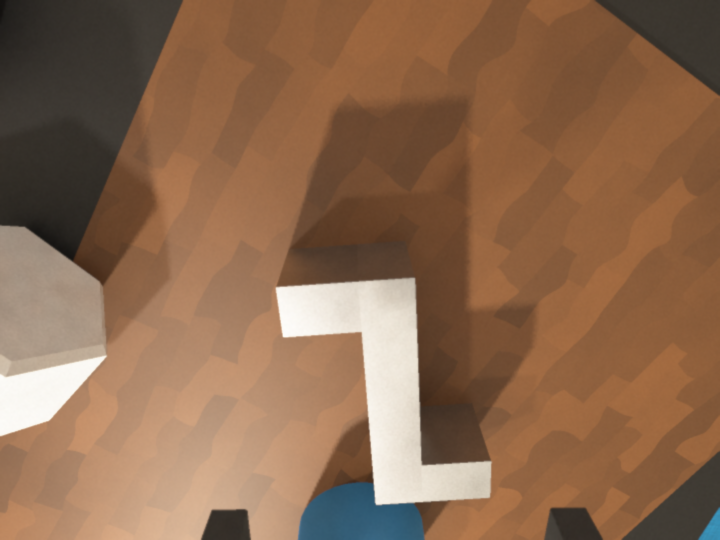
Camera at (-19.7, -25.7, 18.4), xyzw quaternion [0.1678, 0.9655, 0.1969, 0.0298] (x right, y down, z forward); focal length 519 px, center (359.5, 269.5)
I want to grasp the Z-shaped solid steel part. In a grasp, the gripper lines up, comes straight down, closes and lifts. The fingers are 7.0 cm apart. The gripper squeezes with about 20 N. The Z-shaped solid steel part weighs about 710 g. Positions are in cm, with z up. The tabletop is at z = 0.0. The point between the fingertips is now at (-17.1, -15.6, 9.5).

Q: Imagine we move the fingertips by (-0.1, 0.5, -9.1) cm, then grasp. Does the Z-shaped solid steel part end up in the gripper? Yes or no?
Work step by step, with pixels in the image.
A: Open fingertips: (298, 343) and (473, 343)
Their height above the table: 0.4 cm
Way in: clear.
The fingers overlap it by 3.0 cm from their tips.
Width at the pads: 1.8 cm
Once gripped, the pads press on it head-on.
Weight: about 710 g
Center of mass: (390, 374), 0.6 cm horizontally from the middle of where it's gripped
The pads can hold that.
Answer: Yes

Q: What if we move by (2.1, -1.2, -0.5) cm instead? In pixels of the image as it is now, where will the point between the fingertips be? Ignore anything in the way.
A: (297, 498)

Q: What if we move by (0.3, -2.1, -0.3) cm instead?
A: (355, 458)

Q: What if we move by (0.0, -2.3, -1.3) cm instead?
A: (365, 421)

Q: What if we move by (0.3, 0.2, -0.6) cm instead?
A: (388, 515)

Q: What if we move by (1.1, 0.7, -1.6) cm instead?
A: (364, 505)
